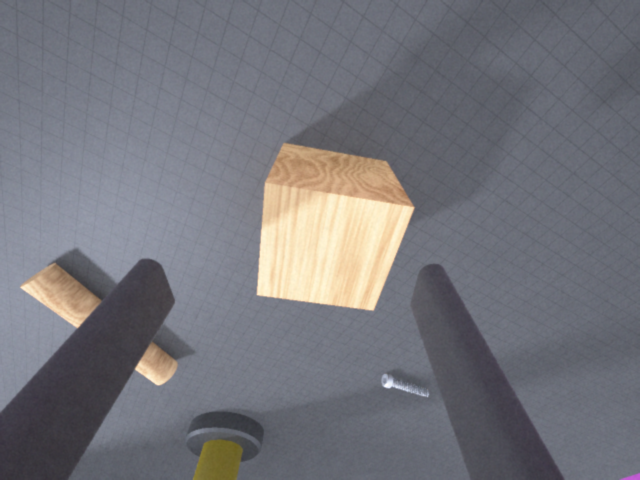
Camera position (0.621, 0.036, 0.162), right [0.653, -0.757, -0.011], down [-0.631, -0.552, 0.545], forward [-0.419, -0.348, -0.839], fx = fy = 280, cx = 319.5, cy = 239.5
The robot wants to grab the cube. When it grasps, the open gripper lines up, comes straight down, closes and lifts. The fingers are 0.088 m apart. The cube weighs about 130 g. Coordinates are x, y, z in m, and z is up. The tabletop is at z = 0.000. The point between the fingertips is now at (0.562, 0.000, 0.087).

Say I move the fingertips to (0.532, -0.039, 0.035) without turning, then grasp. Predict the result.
It slips out as the fingers close.
